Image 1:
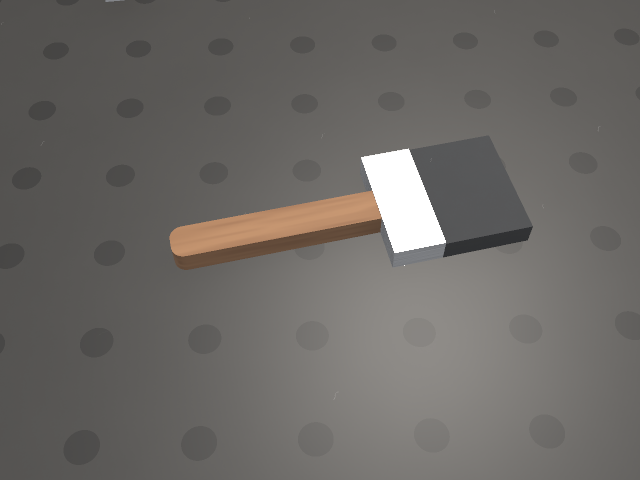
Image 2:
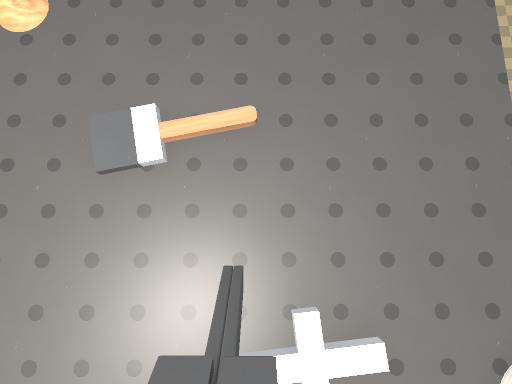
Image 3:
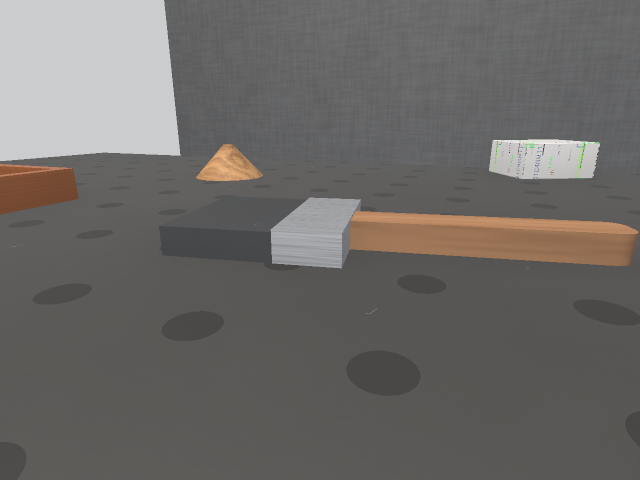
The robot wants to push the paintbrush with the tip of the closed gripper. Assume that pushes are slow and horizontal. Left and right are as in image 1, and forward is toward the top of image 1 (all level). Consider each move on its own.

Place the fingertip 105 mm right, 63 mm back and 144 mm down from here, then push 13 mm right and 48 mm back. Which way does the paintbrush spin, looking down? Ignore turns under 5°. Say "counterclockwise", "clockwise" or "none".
clockwise

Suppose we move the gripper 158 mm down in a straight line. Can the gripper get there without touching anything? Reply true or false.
false

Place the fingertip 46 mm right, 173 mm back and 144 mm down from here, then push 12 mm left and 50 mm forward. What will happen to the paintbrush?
It slides, and turns clockwise by about 20° (seen from above).

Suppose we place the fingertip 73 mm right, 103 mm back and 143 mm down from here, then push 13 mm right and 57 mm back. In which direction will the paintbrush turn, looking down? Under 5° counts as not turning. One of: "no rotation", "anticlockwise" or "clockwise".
anticlockwise

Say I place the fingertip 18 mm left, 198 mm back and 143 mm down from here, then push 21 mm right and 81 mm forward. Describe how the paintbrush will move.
It slides, and turns clockwise by about 20° (seen from above).
